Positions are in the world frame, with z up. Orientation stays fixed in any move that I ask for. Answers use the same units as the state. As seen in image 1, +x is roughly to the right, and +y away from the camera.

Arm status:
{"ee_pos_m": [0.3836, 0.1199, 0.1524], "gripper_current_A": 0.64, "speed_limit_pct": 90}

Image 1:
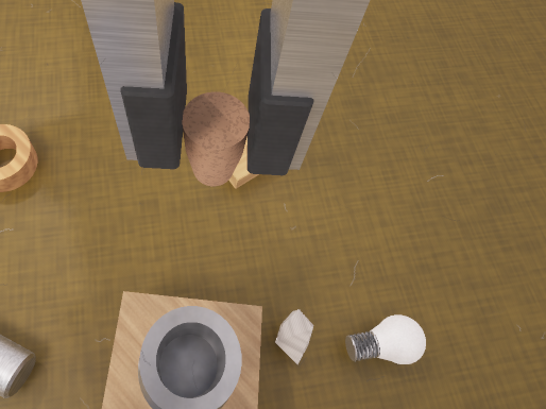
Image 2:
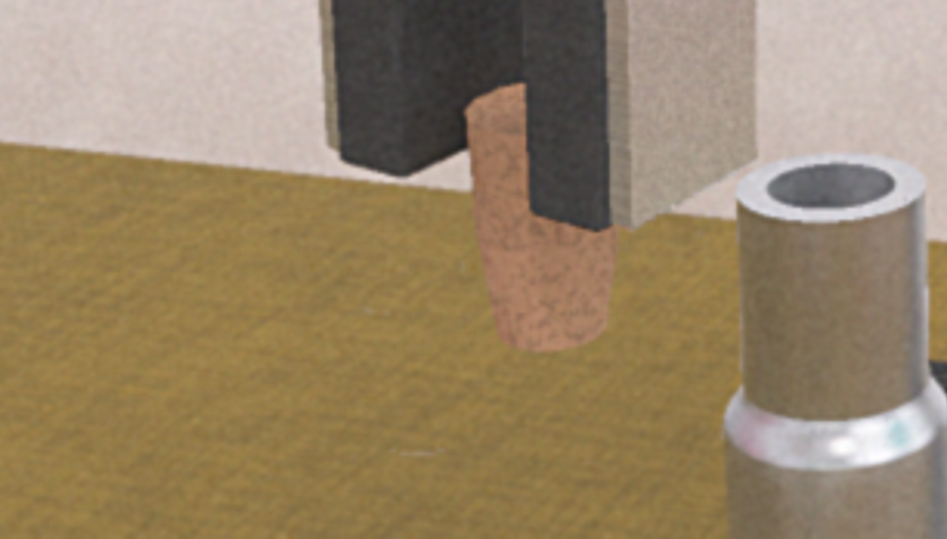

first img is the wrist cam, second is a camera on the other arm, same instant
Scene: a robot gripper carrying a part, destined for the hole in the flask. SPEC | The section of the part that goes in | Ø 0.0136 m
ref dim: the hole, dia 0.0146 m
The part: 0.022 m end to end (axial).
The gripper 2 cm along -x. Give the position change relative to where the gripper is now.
[-0.0200, 0.0000, 0.0000]
